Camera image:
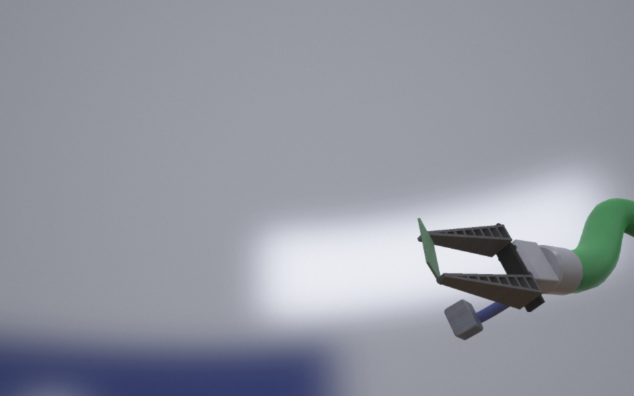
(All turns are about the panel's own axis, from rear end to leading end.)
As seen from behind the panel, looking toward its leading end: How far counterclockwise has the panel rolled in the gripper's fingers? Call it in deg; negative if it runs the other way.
12
